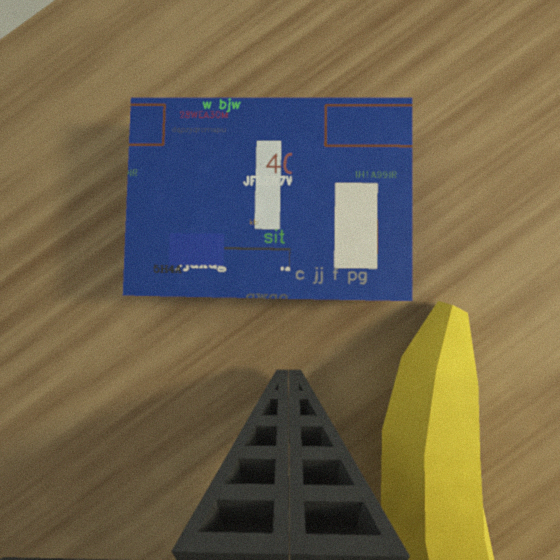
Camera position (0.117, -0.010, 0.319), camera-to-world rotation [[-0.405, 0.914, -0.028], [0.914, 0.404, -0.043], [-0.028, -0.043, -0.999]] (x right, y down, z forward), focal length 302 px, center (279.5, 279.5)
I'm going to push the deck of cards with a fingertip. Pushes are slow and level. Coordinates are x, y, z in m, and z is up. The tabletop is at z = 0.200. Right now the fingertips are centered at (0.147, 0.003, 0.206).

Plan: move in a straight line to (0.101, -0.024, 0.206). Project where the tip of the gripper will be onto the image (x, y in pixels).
(271, 238)

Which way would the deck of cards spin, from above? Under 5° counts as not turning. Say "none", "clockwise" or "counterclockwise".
none

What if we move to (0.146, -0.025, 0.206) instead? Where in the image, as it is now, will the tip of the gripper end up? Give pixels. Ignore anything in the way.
(220, 346)
